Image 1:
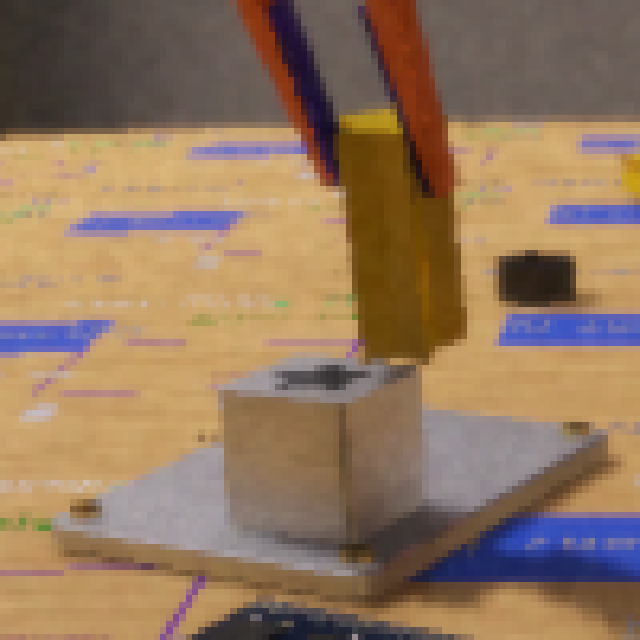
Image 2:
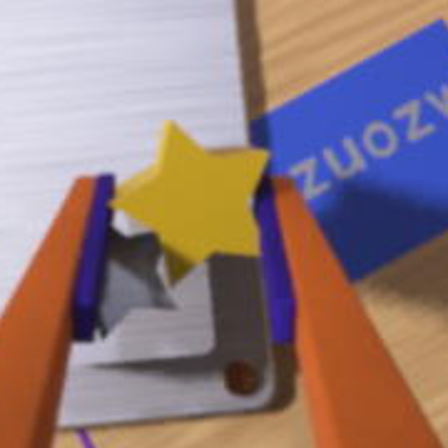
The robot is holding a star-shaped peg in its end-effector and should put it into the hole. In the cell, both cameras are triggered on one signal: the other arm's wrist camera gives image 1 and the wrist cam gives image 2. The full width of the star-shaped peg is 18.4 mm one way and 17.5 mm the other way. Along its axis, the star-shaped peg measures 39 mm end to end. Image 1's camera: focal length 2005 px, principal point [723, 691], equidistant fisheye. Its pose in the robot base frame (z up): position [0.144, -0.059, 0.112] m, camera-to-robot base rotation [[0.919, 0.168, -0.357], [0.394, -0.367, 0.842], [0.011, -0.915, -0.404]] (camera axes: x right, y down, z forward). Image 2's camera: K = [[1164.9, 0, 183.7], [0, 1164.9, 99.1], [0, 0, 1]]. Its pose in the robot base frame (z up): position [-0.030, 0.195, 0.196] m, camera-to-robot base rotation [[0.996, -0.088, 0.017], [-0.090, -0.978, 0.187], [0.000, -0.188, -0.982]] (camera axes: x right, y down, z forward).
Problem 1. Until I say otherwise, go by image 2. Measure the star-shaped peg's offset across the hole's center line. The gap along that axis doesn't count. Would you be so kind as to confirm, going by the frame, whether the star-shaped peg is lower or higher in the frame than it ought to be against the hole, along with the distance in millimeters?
Higher, 12.1 mm
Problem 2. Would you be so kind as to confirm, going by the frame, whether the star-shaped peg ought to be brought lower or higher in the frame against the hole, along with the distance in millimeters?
Lower, 12.1 mm
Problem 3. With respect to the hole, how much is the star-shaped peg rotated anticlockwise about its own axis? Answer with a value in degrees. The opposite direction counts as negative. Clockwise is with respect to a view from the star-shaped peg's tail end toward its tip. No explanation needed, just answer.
-5
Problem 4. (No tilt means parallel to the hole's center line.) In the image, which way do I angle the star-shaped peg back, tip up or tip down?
Tip down
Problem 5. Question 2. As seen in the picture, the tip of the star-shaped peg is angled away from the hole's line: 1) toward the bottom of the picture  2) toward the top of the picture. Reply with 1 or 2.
2
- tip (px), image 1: [410, 345]
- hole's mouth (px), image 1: [320, 377]
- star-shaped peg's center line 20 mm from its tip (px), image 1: [397, 232]
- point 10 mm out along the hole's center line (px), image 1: [317, 318]
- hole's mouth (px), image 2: [118, 273]
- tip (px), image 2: [184, 185]
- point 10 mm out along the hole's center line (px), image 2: [113, 270]
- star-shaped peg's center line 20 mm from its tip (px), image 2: [190, 193]
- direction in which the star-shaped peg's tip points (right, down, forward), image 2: [-0.04, 0.02, 1.00]
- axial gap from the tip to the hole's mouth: 3.8 mm
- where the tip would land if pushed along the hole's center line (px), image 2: [184, 188]
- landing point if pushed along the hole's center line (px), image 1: [411, 367]
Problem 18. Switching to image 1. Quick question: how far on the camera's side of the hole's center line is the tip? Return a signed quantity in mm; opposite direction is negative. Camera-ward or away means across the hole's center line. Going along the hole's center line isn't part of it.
-3.5
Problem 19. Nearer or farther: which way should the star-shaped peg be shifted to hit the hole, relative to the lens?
Nearer
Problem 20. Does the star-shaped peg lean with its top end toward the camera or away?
toward
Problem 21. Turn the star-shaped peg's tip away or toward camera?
toward
